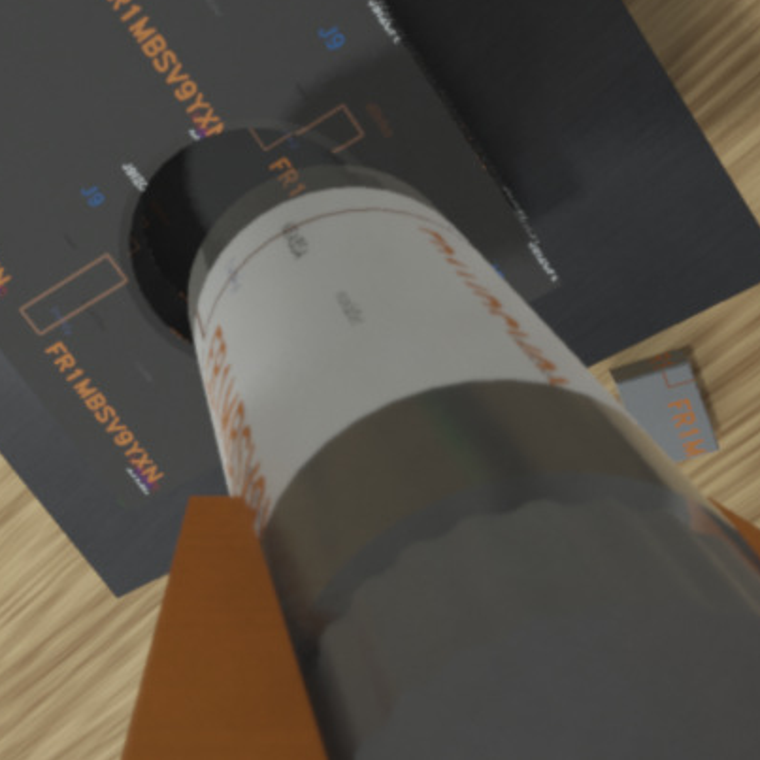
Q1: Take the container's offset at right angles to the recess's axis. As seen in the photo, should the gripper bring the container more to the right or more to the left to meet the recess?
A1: It should bring it more to the left.
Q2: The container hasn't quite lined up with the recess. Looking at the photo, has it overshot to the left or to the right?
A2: It has overshot to the right.
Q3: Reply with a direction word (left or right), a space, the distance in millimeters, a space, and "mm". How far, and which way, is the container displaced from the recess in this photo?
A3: right 11.8 mm
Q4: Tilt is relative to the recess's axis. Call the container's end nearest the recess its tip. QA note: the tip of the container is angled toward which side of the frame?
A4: Left
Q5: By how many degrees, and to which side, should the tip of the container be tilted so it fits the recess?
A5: 11° to the right
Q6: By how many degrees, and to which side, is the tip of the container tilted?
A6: 11° to the left
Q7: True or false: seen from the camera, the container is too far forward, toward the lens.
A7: True
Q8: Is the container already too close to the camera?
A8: Yes
